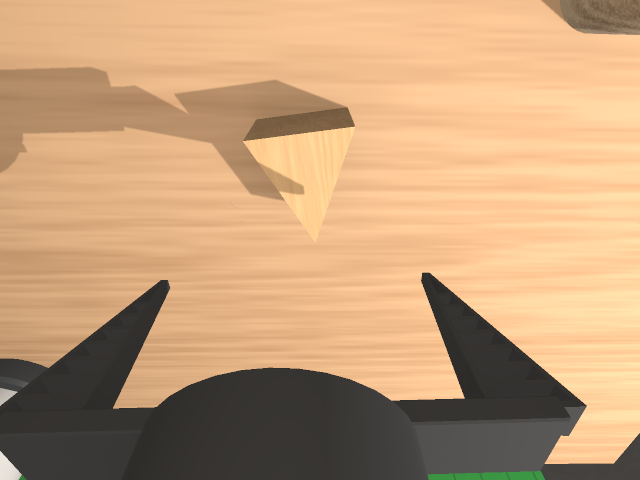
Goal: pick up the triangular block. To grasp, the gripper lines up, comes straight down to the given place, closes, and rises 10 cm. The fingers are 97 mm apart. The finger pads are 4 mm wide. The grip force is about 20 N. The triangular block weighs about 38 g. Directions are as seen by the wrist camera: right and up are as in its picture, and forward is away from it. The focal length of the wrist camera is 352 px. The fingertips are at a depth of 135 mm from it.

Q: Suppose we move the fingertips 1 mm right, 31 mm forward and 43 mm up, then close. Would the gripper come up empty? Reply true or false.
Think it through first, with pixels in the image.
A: Open fingertips: [199, 184] and [404, 178]
Their height above the table: 46 mm
Way in: clear.
Between the pads: nothing. They close 3 mm short of it.
Answer: true

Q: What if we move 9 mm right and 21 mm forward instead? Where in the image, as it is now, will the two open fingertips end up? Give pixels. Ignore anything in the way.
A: [209, 277] and [427, 271]

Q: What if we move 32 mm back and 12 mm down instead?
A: [123, 339] and [452, 329]

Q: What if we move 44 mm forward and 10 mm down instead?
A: [206, 293] and [396, 287]
